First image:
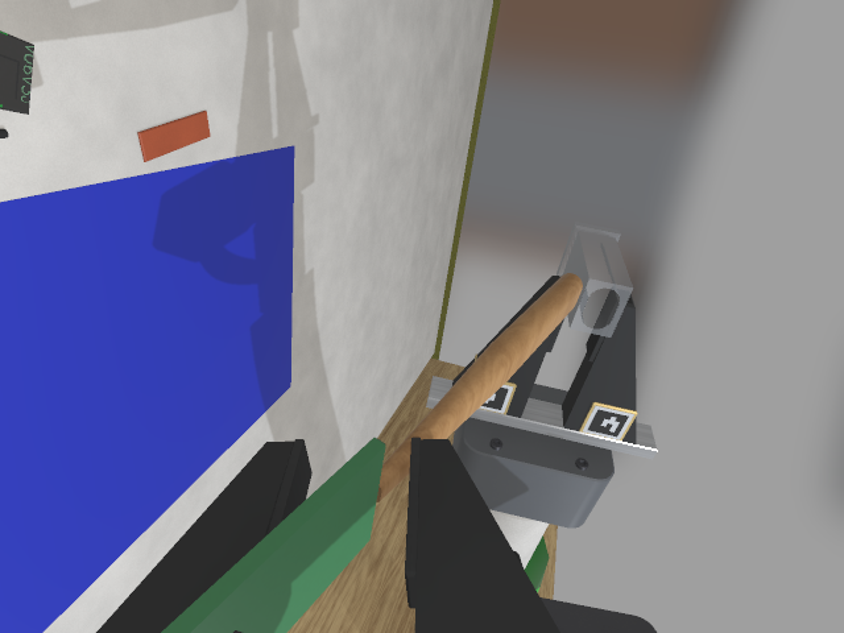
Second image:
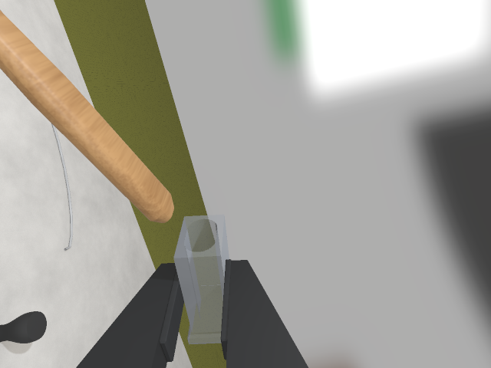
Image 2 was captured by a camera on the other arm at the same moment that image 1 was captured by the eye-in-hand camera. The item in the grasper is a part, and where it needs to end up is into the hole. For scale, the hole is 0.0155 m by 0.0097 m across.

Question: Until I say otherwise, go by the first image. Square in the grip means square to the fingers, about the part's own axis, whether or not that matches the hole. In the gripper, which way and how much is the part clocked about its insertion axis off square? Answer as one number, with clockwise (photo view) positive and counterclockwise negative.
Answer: 13°

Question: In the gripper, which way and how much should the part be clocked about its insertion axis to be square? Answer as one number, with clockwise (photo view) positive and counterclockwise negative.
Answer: -13°

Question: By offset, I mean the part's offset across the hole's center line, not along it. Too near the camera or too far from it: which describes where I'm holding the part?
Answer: Too near the camera.

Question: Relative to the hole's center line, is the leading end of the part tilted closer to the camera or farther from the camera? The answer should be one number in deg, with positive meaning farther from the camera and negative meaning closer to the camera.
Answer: 11

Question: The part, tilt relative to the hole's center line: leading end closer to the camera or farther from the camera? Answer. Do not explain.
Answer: Farther

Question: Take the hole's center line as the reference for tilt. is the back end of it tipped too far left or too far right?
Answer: left

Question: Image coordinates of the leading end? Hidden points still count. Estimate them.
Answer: (572, 286)

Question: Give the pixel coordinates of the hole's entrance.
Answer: (600, 309)

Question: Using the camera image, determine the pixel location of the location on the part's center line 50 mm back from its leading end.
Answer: (493, 368)

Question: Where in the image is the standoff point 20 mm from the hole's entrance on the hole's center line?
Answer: (609, 346)

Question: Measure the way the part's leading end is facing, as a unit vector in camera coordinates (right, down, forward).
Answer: [0.58, -0.43, 0.69]

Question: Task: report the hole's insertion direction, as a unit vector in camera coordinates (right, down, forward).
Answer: [0.15, -0.55, 0.82]

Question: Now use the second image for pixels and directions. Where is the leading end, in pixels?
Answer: (167, 214)

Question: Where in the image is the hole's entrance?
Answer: (201, 234)

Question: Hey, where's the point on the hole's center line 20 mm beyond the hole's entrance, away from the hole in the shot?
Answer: (191, 179)

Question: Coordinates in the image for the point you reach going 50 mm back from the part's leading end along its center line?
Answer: (41, 80)

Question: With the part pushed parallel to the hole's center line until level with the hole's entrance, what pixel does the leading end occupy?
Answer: (169, 221)

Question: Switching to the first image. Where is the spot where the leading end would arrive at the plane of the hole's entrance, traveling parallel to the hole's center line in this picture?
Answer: (572, 282)

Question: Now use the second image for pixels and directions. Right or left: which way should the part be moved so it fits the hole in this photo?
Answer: right

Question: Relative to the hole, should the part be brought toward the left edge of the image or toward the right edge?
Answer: It should be brought toward the right edge.
